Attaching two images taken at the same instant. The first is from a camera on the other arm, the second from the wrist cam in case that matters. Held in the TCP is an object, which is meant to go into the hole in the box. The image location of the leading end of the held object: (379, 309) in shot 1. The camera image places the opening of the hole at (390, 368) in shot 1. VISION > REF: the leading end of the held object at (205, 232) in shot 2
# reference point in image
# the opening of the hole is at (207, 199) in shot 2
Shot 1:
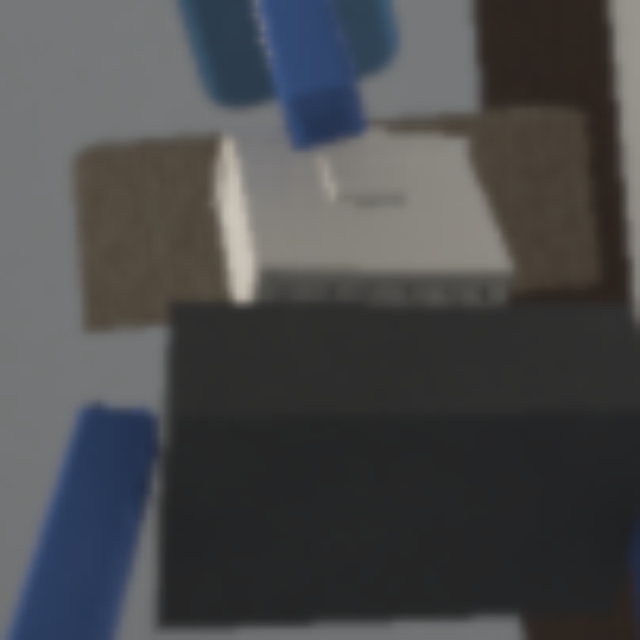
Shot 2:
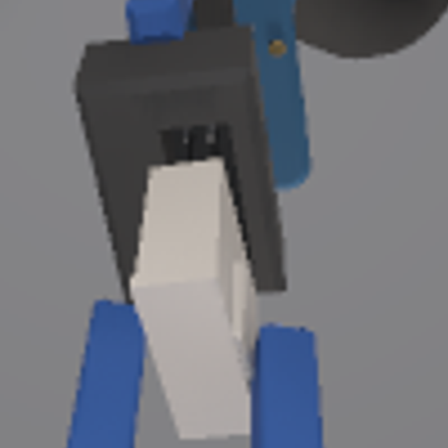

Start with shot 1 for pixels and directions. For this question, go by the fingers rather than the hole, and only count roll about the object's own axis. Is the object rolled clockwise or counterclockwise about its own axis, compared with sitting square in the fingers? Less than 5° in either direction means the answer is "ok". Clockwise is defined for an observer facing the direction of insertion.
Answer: counterclockwise
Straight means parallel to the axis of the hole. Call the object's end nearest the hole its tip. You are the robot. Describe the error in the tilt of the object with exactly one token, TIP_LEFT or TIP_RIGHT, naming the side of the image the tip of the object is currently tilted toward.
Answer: TIP_RIGHT
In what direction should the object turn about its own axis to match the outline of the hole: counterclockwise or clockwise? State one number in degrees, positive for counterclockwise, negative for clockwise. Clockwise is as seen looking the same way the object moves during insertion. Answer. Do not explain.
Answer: -3.2
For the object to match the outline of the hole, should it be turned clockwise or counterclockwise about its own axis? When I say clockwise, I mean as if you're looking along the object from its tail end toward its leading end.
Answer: clockwise
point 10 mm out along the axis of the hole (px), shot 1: (377, 300)
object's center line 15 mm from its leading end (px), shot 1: (354, 222)
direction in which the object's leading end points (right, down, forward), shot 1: [0.19, 0.49, -0.85]
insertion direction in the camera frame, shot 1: [0.13, 0.50, -0.86]
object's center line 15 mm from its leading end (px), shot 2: (201, 305)
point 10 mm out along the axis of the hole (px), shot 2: (205, 238)
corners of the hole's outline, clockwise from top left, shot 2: (159, 130), (228, 122), (252, 263), (187, 269)
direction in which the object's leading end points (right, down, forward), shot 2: [0.07, -0.48, 0.87]
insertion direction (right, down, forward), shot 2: [0.06, -0.43, 0.90]
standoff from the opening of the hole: 9 mm
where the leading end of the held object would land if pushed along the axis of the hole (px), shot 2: (207, 199)
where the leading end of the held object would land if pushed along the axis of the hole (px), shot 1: (390, 368)
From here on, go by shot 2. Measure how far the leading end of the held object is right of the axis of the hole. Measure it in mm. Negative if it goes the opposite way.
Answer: 0
